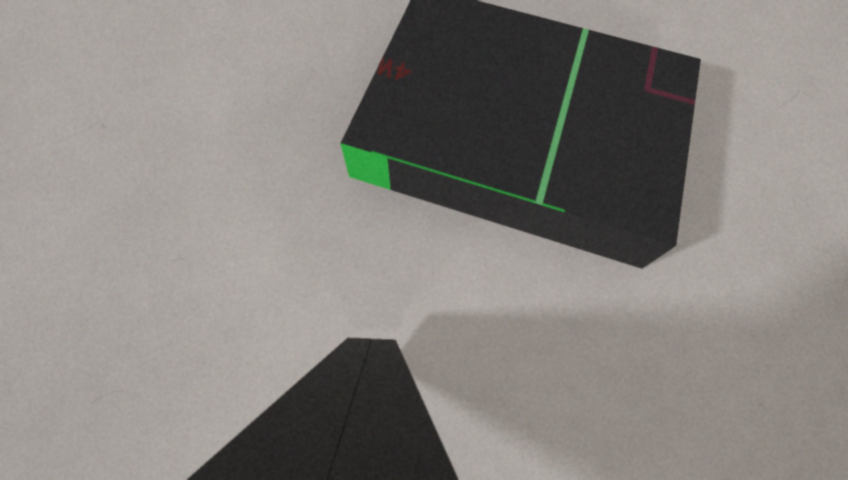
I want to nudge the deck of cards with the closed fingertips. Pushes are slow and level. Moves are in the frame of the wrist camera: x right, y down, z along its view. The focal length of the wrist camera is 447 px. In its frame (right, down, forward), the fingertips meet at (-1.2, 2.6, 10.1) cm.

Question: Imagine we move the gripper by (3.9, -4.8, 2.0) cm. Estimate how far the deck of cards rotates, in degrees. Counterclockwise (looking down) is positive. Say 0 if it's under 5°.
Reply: 14
